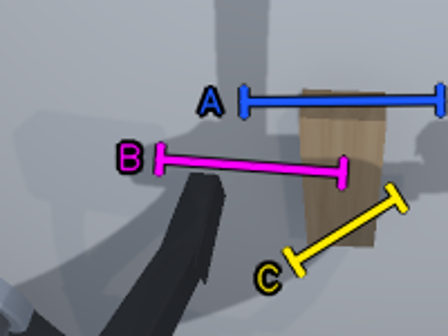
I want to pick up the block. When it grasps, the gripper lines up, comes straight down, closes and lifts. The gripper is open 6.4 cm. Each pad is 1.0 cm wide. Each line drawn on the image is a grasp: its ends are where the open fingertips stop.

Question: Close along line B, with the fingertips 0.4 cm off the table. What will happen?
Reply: A finger hits the block on the way in.
